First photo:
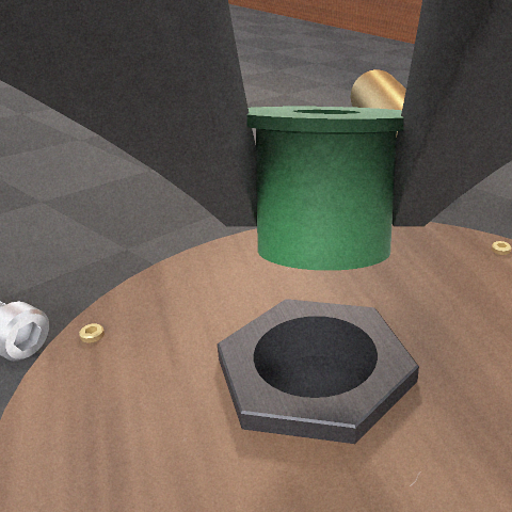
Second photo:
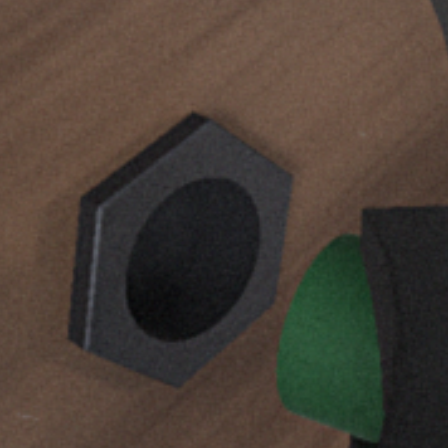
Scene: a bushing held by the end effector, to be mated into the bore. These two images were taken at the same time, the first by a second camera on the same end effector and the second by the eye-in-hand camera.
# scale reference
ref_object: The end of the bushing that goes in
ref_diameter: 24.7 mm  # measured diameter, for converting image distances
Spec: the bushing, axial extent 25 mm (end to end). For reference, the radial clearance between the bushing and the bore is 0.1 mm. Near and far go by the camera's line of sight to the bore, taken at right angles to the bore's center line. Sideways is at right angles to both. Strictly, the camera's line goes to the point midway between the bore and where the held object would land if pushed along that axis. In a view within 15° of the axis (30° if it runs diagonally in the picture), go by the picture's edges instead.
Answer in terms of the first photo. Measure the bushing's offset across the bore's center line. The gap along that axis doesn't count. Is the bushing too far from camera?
Yes
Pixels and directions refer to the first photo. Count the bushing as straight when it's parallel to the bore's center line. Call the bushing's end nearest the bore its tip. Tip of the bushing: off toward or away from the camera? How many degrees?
Toward, 14°
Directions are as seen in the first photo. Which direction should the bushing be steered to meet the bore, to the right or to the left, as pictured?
It should be steered to the left.
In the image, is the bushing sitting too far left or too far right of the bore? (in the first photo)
Right
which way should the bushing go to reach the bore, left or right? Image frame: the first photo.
left
